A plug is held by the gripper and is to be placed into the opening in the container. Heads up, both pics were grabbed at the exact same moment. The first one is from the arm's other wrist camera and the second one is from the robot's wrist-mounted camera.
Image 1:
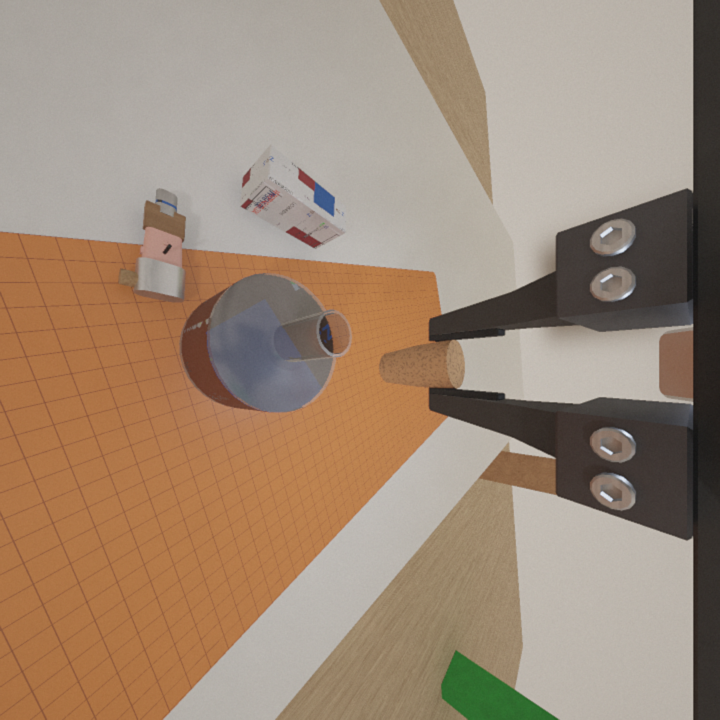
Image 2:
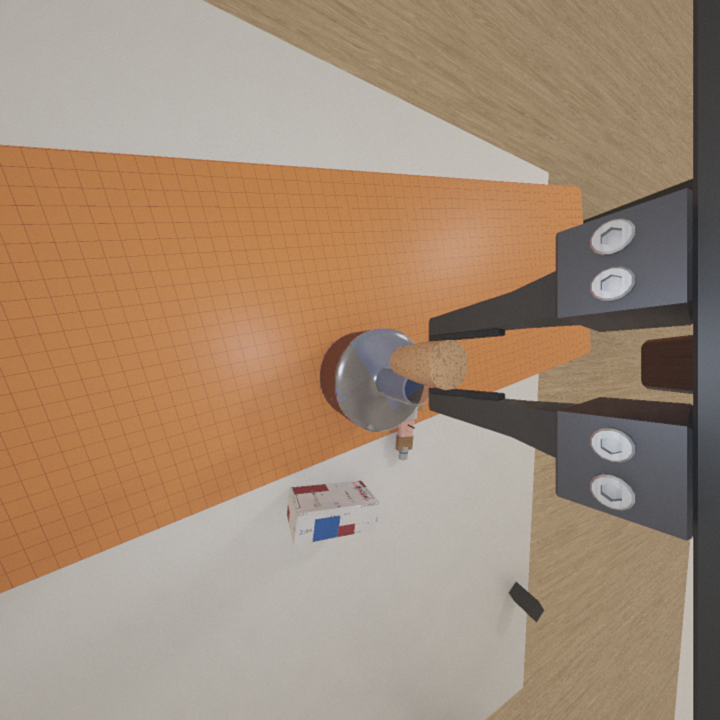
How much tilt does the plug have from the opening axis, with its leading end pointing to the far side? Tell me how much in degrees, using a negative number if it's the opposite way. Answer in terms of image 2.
0

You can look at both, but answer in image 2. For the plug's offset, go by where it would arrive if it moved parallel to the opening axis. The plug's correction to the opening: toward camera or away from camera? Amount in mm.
Away from camera, 20.8 mm.

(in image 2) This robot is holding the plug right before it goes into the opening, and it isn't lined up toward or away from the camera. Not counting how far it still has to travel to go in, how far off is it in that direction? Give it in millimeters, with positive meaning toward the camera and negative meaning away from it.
+20.8 mm
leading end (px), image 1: (388, 367)
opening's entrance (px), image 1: (335, 333)
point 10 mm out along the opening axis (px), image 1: (353, 329)
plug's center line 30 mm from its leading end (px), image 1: (456, 363)
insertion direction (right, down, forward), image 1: [-0.77, 0.06, 0.64]
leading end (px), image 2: (402, 361)
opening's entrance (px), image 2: (418, 388)
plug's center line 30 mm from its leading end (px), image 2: (449, 365)
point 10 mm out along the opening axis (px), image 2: (430, 391)
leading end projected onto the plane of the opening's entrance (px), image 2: (388, 360)
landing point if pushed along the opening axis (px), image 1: (366, 369)

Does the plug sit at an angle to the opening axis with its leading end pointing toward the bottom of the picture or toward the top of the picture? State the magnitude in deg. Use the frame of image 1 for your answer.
0 deg
